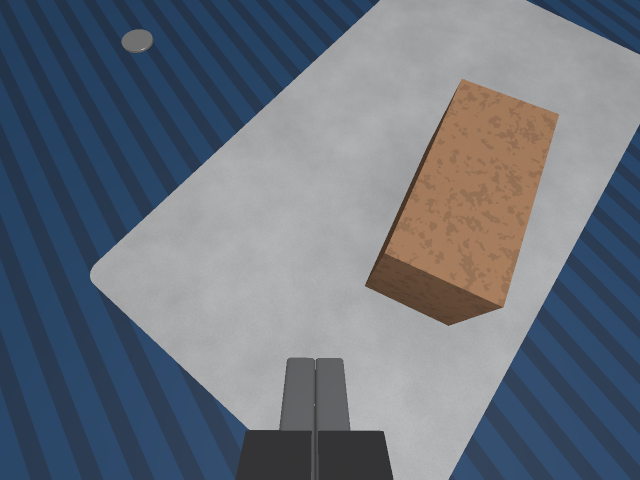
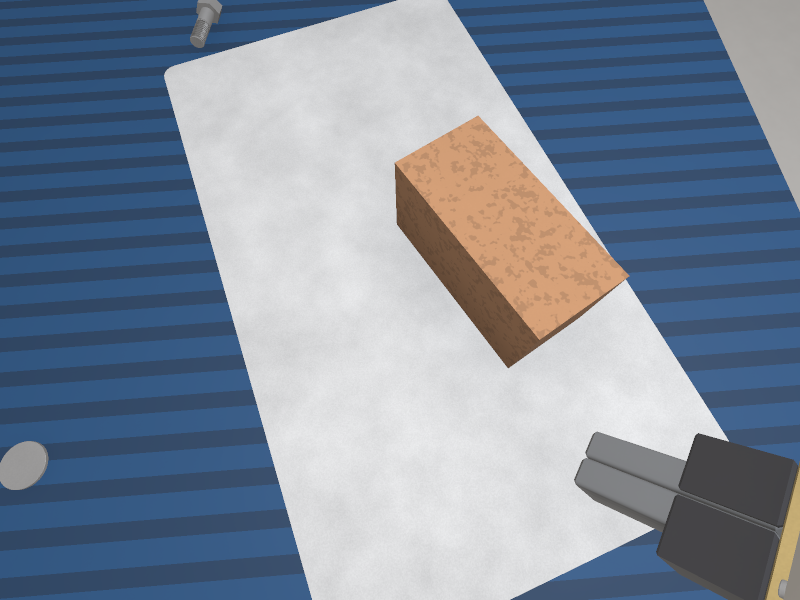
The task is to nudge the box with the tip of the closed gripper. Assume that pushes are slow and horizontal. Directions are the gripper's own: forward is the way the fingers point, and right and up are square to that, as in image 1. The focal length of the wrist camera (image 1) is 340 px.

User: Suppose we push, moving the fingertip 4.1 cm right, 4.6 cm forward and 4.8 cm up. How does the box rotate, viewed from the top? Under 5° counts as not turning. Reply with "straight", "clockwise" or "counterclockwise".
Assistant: clockwise

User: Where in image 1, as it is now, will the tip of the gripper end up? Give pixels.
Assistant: [392, 240]

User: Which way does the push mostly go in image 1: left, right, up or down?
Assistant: up

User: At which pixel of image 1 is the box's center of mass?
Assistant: [454, 206]

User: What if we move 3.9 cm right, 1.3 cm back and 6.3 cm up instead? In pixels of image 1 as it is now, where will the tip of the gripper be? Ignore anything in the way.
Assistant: [426, 267]

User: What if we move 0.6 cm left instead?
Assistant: [302, 375]

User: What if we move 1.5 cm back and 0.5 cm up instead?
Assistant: [314, 392]

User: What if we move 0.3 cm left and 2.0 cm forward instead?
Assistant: [309, 345]

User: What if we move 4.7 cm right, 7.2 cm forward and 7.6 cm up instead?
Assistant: [398, 180]
